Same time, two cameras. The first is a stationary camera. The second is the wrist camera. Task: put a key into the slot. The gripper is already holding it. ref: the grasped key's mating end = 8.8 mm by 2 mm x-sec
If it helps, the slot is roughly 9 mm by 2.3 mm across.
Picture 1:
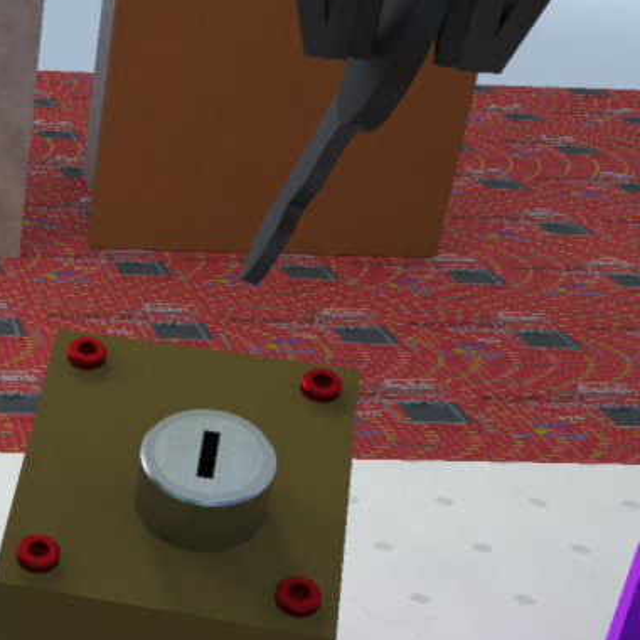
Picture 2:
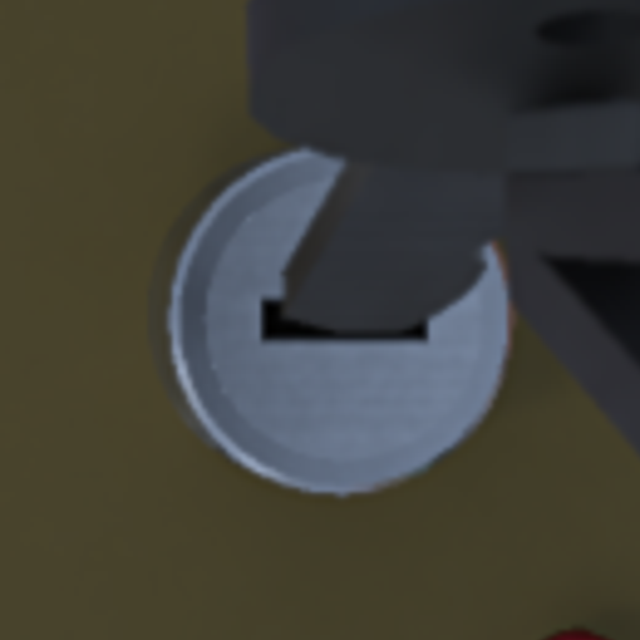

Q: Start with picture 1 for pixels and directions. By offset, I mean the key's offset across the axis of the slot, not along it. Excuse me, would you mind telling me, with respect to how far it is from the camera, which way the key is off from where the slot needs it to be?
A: Too far from the camera
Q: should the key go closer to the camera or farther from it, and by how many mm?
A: closer to the camera, 3.9 mm
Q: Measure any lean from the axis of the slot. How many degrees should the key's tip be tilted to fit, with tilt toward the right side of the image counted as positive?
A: 16.3°
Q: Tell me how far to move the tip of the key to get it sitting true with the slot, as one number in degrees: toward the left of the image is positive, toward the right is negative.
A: -16.3°
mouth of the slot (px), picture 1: [208, 454]
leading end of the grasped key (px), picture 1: [250, 276]
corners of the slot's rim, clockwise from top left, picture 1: [203, 430], [220, 432], [213, 479], [196, 477]
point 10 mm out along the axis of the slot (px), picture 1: [217, 403]
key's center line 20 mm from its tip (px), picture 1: [322, 154]
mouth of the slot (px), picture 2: [344, 319]
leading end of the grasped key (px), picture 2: [369, 310]
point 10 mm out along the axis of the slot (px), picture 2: [379, 326]
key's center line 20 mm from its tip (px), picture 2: [454, 185]
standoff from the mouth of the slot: 28.8 mm
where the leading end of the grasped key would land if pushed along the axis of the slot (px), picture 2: [270, 293]
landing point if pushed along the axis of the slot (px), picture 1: [221, 435]
